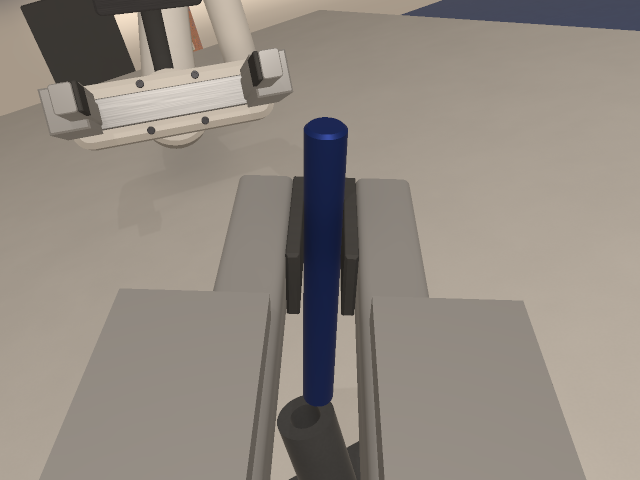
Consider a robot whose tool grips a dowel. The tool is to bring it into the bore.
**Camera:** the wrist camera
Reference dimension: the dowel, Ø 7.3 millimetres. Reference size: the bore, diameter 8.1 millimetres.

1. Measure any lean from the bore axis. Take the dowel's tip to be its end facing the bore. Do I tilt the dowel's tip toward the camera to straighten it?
Yes.
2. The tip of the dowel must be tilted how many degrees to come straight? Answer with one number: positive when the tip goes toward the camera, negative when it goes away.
+13°
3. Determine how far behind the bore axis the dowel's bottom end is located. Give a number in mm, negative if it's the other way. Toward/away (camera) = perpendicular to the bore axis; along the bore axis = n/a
-5.0
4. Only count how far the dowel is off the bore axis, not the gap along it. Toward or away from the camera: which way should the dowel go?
Away from the camera
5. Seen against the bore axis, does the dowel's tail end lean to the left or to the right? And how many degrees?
right, 12°
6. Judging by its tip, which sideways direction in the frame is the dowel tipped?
Left
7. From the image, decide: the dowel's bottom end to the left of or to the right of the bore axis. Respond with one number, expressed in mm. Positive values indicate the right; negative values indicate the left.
4.7
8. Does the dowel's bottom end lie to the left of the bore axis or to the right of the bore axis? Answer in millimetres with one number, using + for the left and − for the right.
-4.7
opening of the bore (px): (305, 416)
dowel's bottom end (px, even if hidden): (317, 395)
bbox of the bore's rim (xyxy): [290, 404, 320, 428]
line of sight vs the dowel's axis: 36°
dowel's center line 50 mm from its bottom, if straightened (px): (259, 218)
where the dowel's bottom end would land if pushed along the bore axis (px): (327, 423)
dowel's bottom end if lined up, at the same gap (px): (295, 388)
